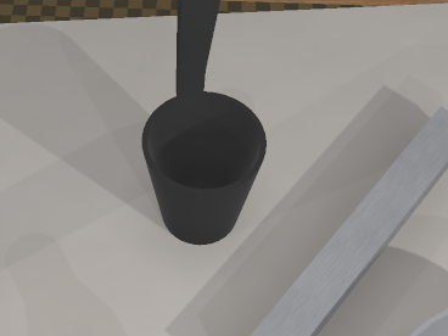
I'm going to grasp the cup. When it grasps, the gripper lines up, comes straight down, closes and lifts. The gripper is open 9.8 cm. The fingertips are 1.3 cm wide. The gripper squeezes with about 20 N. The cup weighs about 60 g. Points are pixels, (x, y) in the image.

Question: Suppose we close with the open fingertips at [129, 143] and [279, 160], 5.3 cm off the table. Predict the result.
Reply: It's held firmly, and lifts cleanly.
